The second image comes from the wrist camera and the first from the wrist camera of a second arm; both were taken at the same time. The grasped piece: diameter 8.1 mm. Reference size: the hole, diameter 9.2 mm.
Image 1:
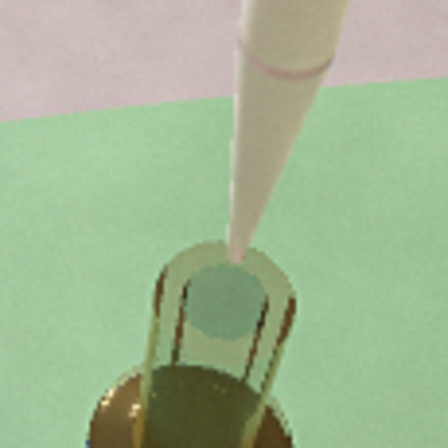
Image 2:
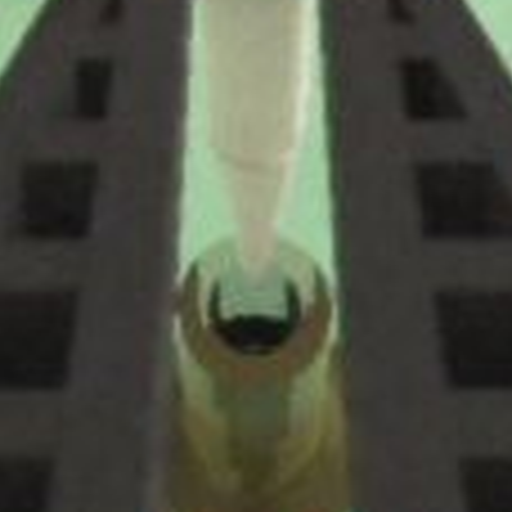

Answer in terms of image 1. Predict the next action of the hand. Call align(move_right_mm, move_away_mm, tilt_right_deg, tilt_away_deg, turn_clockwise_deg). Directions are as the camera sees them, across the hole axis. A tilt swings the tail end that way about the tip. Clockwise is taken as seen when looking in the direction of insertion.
align(0.0, 0.0, 0, 0, 0)
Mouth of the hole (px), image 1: (225, 301)
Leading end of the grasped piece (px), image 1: (235, 257)
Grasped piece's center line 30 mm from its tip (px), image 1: (281, 65)
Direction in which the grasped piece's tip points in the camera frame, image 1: [-0.08, 0.40, 0.91]
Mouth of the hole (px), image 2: (254, 307)
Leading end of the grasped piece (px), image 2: (254, 274)
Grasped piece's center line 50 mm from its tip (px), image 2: (254, 19)
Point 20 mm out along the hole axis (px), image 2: (254, 226)
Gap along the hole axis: 9 mm
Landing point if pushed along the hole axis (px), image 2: (254, 307)
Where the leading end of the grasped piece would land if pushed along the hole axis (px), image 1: (225, 301)
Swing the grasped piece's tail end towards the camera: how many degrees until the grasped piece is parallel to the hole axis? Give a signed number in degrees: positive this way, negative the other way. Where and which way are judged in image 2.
0
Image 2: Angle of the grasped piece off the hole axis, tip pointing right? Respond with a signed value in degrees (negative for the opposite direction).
0
